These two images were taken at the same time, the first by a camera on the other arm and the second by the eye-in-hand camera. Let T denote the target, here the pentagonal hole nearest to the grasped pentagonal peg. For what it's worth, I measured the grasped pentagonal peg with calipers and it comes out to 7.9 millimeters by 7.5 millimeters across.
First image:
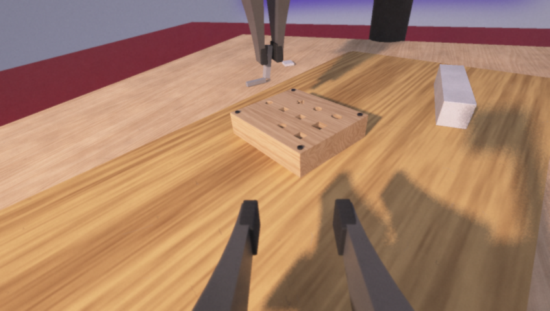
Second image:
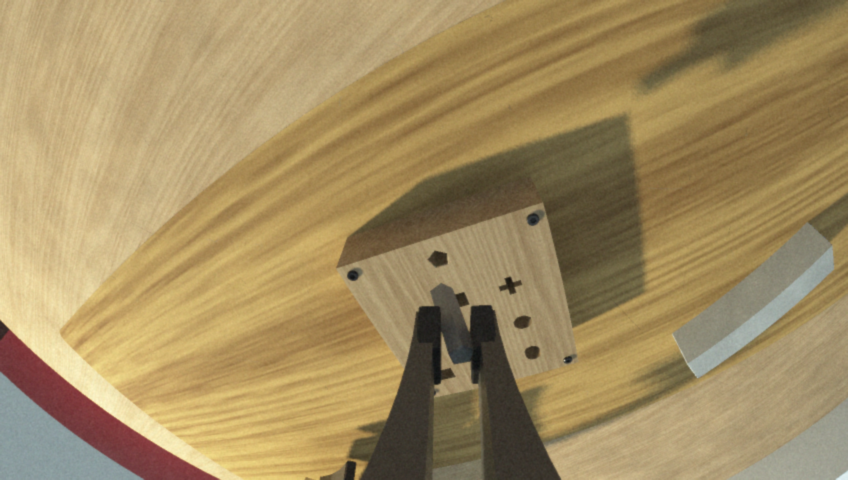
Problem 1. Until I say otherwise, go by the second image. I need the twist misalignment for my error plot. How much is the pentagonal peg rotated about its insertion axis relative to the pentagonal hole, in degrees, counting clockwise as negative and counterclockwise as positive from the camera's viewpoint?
-19°
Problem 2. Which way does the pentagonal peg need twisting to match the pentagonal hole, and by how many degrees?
Counterclockwise, 19°
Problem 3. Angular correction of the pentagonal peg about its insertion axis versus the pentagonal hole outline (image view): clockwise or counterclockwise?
counterclockwise
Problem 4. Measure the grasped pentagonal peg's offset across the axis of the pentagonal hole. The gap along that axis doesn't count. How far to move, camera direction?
4.6 mm away from the camera.
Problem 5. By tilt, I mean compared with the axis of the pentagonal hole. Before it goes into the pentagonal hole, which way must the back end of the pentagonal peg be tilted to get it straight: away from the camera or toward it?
The back end must be tilted 5° away from the camera.
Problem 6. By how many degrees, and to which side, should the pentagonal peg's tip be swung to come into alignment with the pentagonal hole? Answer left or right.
11 degrees, right
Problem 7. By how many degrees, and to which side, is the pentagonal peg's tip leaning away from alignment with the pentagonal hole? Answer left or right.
11 degrees, left
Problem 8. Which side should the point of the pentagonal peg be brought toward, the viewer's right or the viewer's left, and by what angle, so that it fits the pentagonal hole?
The viewer's right, 11°
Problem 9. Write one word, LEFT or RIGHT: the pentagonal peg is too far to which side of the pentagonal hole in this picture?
RIGHT
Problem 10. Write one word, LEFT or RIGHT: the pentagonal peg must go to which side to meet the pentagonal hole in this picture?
LEFT
